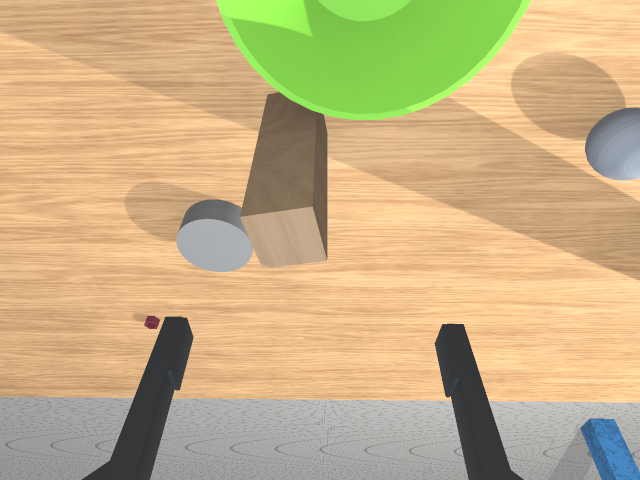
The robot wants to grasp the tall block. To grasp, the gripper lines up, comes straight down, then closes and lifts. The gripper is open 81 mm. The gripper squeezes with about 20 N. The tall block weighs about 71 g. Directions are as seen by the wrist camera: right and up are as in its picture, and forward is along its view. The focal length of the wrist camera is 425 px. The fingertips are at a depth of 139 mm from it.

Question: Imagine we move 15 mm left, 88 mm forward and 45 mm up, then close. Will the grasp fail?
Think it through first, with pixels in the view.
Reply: Open fingertips: [213, 208] and [365, 213]
Their height above the table: 75 mm
Way in: clear.
The fingers overlap it by 39 mm from their tips.
Width at the pads: 32 mm
Once gripped, the pads press on it about 5° from head-on.
Weight: about 71 g
Center of mass: [293, 166], 16 mm horizontally from the middle of where it's gripped
The pads can hold that.
Answer: No.
